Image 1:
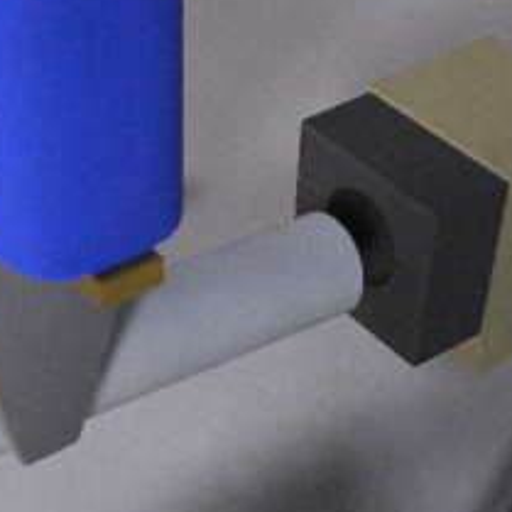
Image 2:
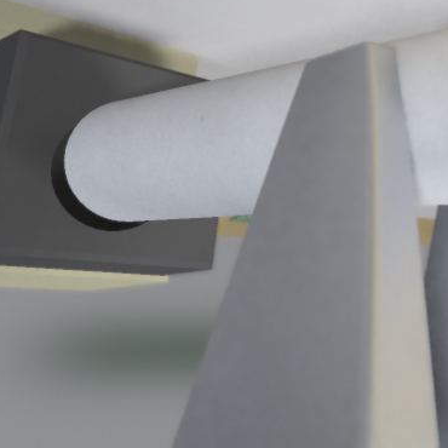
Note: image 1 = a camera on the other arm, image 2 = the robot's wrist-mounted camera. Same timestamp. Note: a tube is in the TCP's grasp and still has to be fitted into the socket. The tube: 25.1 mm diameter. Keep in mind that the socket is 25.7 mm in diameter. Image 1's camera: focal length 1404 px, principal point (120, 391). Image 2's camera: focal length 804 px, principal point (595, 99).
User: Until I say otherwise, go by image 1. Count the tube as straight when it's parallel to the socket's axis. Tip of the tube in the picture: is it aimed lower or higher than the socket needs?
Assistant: lower

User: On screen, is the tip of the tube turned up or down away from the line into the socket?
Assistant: down

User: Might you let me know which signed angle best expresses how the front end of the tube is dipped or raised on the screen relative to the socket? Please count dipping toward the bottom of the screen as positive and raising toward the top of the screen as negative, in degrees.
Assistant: +3°

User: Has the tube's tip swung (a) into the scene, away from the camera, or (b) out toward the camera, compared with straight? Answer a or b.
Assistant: a

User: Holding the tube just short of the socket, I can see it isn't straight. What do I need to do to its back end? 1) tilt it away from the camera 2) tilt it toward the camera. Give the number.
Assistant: 1

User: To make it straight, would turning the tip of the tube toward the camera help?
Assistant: Yes

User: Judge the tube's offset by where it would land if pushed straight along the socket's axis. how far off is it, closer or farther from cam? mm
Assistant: closer, 1.8 mm

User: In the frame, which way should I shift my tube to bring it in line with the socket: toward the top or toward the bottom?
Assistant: top

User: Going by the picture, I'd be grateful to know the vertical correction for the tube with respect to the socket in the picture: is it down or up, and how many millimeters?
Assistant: Up, 2.4 mm

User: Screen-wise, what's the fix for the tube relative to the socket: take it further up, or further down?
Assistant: Take it further up on the screen.
